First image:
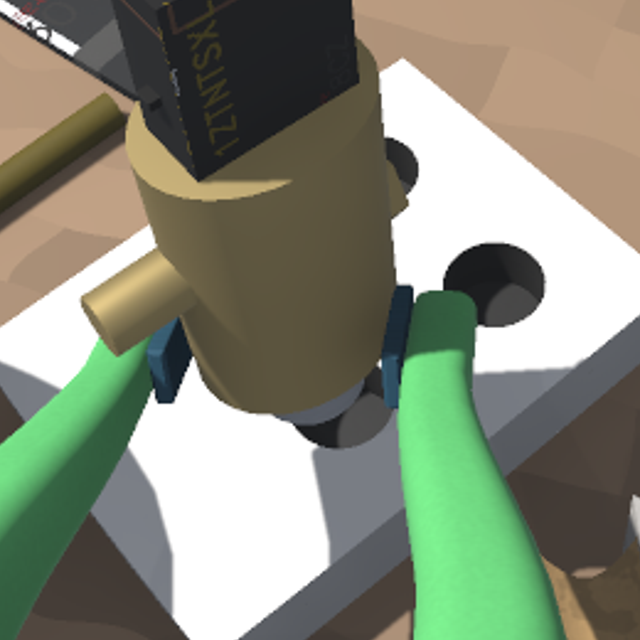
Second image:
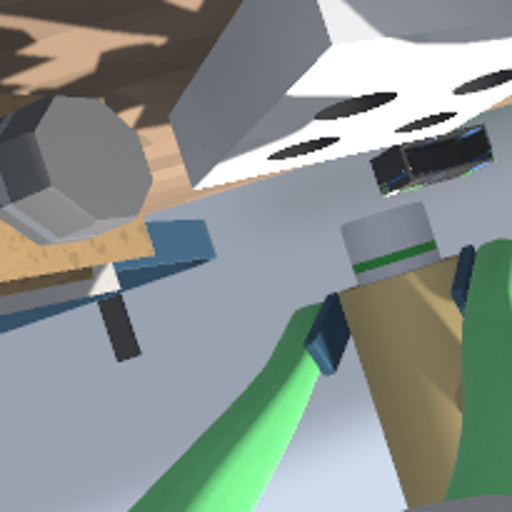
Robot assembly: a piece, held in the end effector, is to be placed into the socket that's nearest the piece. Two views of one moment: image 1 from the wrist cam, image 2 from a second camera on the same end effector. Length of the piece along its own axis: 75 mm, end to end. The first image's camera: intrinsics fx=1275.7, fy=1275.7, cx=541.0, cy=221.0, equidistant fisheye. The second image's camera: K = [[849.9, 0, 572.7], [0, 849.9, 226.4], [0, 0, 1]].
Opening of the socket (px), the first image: (341,400)
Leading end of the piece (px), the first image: (307,376)
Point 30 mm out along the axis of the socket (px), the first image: (314,291)
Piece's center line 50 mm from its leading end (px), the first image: (256,123)
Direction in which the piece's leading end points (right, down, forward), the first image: [-0.04, 0.62, 0.78]
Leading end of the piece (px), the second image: (381,213)
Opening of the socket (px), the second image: (356,106)
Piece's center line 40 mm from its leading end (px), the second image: (447,419)
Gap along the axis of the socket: 21.9 mm
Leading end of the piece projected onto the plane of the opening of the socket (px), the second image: (343,100)
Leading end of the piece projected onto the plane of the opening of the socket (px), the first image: (328,449)

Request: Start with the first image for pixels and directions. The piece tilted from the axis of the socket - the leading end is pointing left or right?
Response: Left

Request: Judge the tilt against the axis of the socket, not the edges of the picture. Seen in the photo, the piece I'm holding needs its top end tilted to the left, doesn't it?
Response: Yes

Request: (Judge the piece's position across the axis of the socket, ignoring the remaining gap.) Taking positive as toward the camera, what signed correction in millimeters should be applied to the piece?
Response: -7.6 mm

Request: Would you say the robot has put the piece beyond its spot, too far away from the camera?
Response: No
